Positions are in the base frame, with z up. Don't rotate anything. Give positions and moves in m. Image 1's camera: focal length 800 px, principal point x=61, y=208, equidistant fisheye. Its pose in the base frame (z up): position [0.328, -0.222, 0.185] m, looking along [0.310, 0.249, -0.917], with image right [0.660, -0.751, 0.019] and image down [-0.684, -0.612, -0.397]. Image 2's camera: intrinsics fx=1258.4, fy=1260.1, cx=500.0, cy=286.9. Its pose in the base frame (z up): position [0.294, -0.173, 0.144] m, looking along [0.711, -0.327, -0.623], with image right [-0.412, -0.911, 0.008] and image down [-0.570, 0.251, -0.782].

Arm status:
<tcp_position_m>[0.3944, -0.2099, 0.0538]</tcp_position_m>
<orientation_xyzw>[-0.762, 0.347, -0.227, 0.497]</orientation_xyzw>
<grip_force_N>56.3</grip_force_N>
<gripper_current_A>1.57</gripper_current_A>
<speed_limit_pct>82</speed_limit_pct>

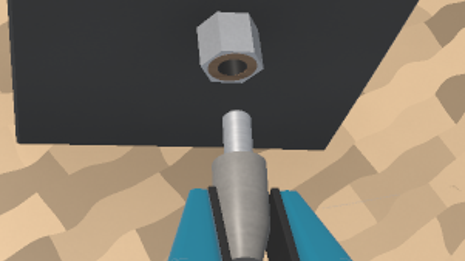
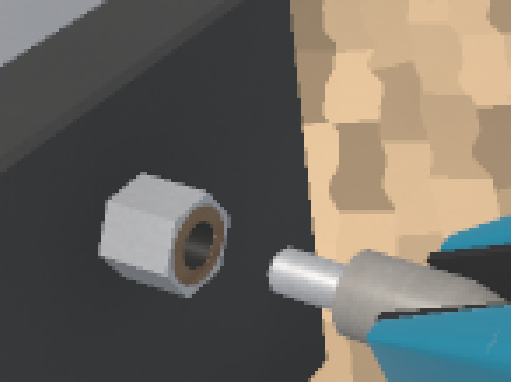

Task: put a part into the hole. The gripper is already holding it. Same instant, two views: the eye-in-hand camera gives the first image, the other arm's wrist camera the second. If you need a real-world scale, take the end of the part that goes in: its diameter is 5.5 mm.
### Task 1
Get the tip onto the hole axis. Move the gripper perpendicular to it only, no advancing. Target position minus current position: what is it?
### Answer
[0.0003, -0.0004, -0.0007]
